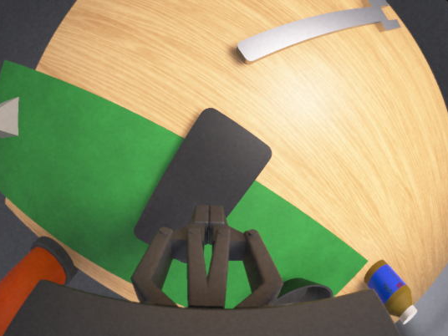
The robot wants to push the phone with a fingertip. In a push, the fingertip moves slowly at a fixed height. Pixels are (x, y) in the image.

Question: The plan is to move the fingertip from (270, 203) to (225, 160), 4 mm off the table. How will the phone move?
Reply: It slides, and turns counterclockwise by about 25° (seen from above).
